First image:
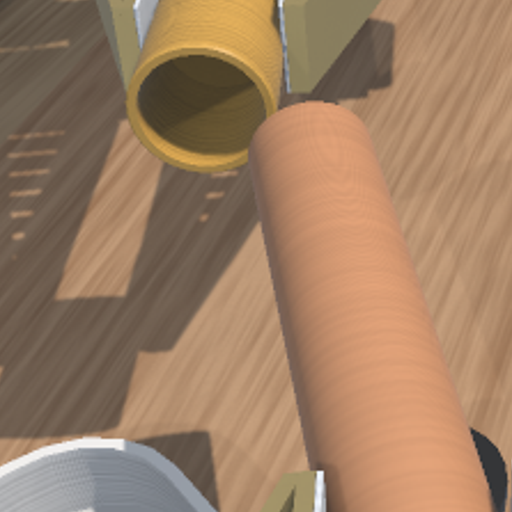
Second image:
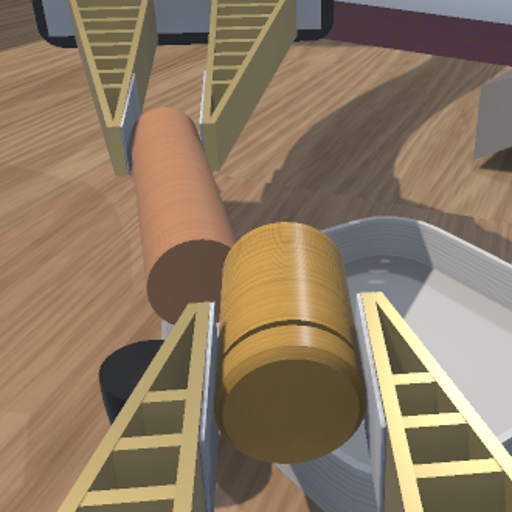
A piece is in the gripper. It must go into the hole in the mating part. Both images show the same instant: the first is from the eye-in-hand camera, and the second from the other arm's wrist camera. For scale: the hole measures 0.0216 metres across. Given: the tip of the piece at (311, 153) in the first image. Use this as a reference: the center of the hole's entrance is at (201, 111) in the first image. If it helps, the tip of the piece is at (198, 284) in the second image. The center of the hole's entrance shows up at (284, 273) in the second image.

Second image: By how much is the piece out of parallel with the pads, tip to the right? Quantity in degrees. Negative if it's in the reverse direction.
+10
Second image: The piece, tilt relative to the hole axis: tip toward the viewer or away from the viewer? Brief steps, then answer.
Tip at (198, 284)
50 mm back along its center line: (177, 194)
If it were straight, that would be at (209, 176)
The difference has a component of 17.7 px away from the viewer
At about 3.31 px/mm, that's 17.7 / 3.31 = 5.3 mm
Its rear end leans asin(5.3 / 50) = 6° that way, so its tip points toward the viewer
=> toward
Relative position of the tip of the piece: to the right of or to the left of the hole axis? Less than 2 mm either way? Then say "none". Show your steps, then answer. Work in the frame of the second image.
Tip at (198, 284), hole at (284, 273)
Gap along the axis ≈ 5.9 mm
Pushed straight in, it lands at (196, 301)
Its miss has a component of 87.1 px to the left
Scale that way ≈ 4.91 px/mm
Offset = 87.1 / 4.91 = 17.7 mm
=> left
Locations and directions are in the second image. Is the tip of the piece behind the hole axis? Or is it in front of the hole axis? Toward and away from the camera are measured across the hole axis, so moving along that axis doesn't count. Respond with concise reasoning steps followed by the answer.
The second image: tip at (198, 284), hole at (284, 273)
The first image: tip at (311, 153), hole at (201, 111)
Let g be the gap along the axis, d the offset away from the second image's camera, and s the offset to the right in the second image
s ≈ -17.8 mm
In the second image it looks -1.0 mm out along the axis: 0.56 g - 0.82 d - 0.08 s = -1.0
In the first image it looks 2.6 mm out along the axis: 0.48 g + 0.81 d + 0.33 s = 2.6
Solving: g = 5.9 mm, d = 7.0 mm
=> behind
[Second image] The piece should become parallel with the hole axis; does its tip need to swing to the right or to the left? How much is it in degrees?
left, 10 degrees
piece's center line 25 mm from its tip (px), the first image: (335, 243)
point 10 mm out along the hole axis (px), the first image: (195, 140)
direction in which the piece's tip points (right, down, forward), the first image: [-0.30, -0.61, 0.73]
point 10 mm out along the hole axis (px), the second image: (282, 247)
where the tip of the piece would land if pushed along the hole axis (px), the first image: (312, 137)
